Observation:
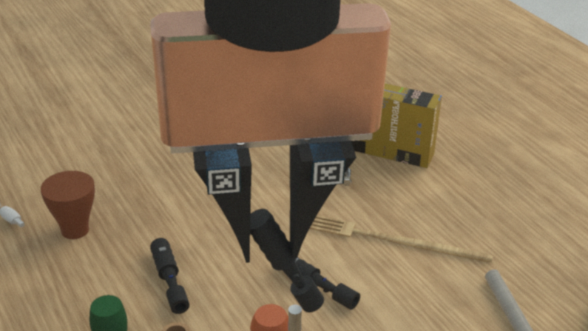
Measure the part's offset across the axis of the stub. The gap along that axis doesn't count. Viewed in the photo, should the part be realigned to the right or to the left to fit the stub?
Left
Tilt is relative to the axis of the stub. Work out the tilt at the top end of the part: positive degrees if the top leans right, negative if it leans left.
-25.4°
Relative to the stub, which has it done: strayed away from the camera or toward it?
away
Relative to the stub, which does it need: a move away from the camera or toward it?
toward
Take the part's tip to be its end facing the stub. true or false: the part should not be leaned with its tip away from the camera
true
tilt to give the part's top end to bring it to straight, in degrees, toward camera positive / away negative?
-4.6°
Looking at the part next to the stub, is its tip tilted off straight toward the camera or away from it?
Its tip is tilted off away from the camera.
